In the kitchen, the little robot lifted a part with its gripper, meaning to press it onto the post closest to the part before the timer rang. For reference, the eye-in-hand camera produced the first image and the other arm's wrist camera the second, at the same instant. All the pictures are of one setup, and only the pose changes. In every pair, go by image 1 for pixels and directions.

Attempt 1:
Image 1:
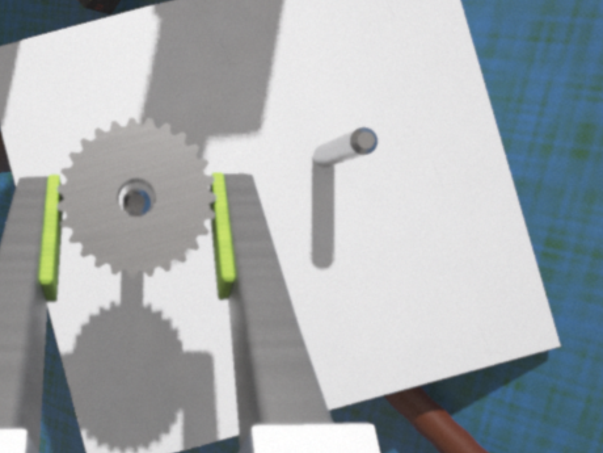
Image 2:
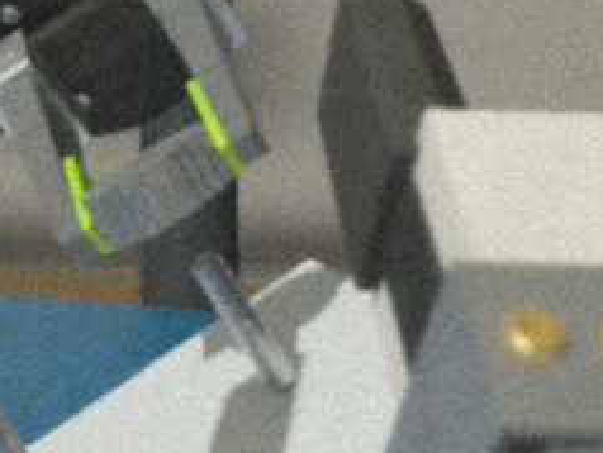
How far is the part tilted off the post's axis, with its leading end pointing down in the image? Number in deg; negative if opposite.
0
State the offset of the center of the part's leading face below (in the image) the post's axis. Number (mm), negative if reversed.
0.0
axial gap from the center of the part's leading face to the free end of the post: 12.0 mm

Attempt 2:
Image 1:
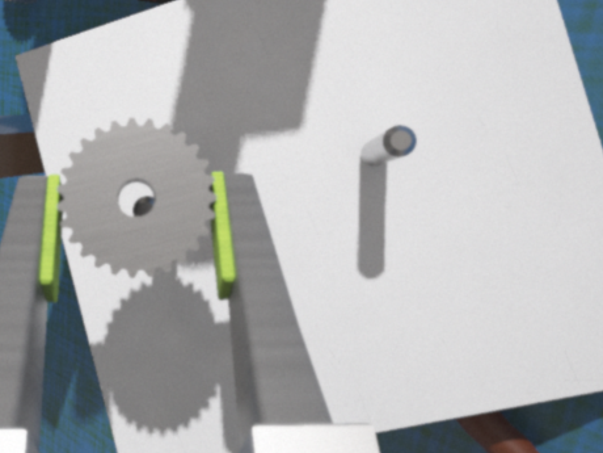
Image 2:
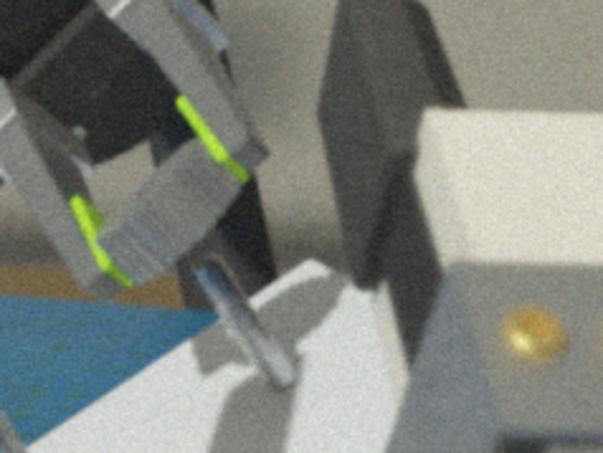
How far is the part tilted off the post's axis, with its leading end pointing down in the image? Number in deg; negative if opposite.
2
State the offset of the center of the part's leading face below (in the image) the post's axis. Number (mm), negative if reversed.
-2.3
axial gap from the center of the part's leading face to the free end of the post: 6.9 mm

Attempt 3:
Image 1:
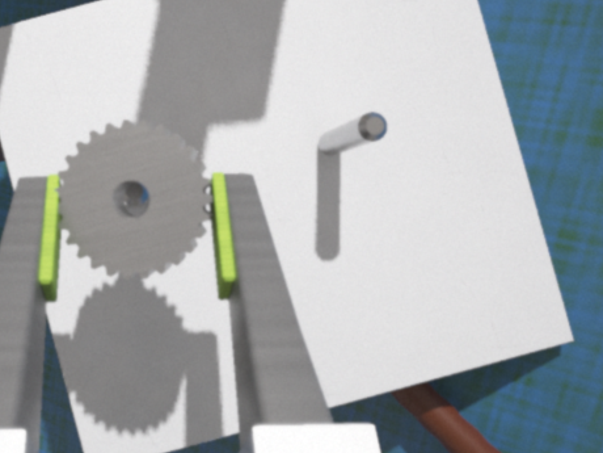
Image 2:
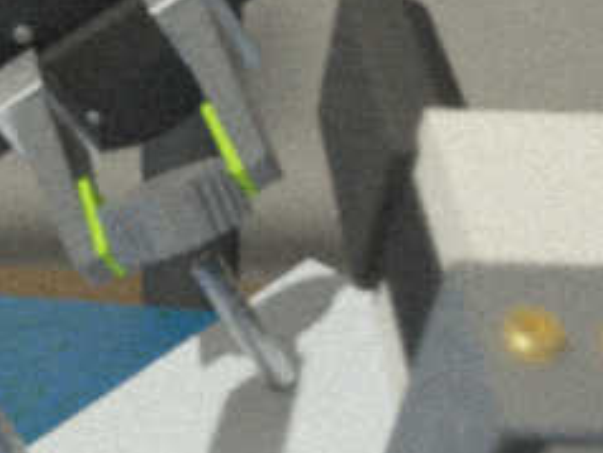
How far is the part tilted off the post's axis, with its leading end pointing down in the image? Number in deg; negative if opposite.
-2
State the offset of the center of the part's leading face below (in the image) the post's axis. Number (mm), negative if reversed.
2.1
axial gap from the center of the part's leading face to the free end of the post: 5.4 mm

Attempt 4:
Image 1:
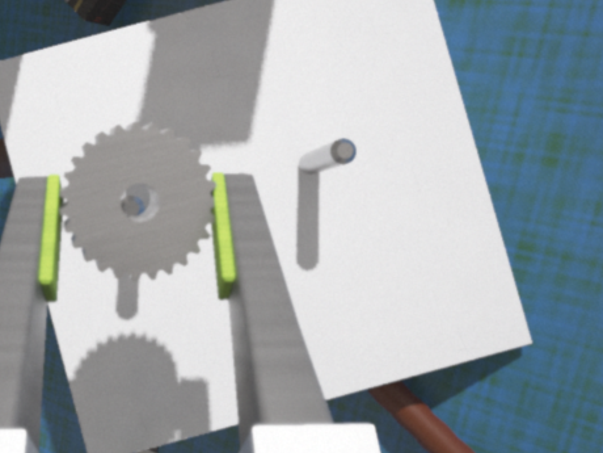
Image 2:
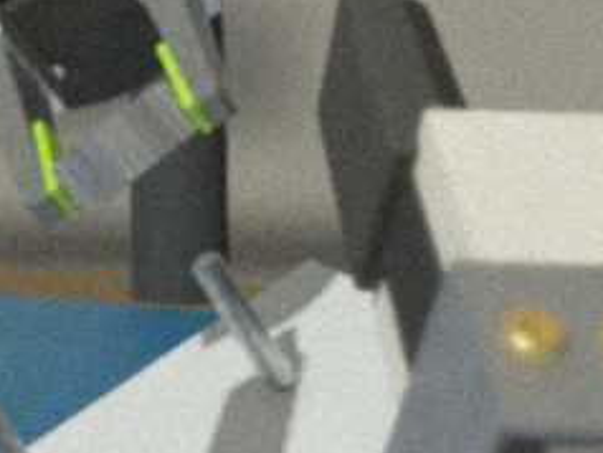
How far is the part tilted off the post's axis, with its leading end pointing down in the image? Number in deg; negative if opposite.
-6
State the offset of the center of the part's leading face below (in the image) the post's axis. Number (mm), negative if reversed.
-1.5
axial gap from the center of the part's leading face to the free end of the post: 22.4 mm

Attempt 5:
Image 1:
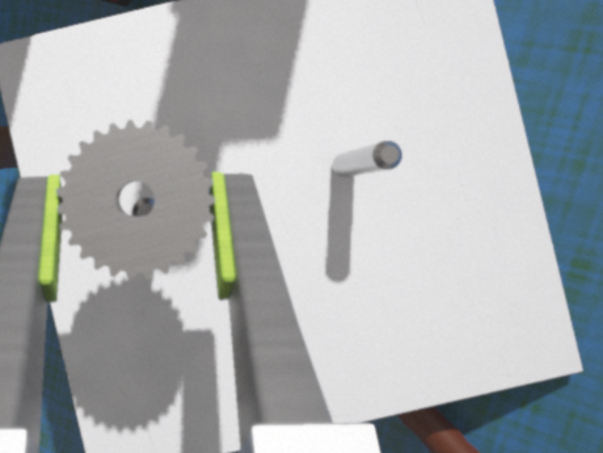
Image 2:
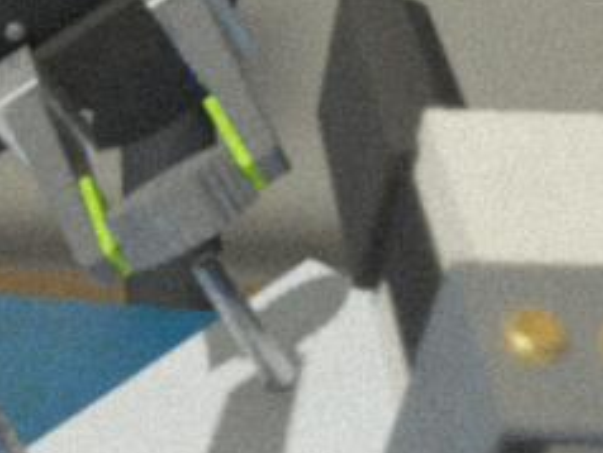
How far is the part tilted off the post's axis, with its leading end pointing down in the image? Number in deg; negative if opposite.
-2
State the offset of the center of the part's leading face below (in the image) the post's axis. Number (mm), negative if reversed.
-2.8
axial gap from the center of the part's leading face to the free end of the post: 6.1 mm
